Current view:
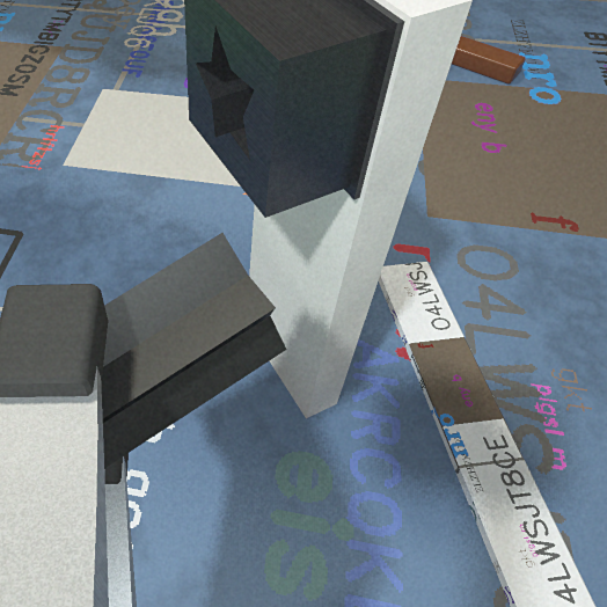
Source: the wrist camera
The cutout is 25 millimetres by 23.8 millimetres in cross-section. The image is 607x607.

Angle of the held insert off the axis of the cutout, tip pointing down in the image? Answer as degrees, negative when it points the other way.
-12
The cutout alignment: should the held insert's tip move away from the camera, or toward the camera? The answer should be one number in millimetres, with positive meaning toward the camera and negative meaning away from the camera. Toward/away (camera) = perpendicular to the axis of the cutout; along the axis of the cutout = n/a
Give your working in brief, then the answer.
Tip at (248, 287), cutout at (224, 96)
Gap along the axis ≈ 15.3 mm
Pushed straight in, it lands at (332, 253)
Its miss has a component of 53.3 px toward the camera
Scale that way ≈ 2.46 px/mm
Offset = 53.3 / 2.46 = 21.7 mm
=> -21.7
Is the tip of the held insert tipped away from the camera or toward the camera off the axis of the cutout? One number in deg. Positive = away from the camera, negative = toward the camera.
-7
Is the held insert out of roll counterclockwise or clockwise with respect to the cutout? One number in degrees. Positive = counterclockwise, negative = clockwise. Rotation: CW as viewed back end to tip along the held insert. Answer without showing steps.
0
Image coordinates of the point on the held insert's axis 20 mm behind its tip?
(136, 357)
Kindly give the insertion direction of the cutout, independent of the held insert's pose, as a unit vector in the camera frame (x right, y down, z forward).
[0.90, -0.34, 0.26]
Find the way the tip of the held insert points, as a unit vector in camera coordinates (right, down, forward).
[0.84, -0.52, 0.11]
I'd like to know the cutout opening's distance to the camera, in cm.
11.7 cm
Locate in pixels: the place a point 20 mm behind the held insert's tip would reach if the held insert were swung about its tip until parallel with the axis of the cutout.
(126, 335)
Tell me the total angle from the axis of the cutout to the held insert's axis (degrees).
14°
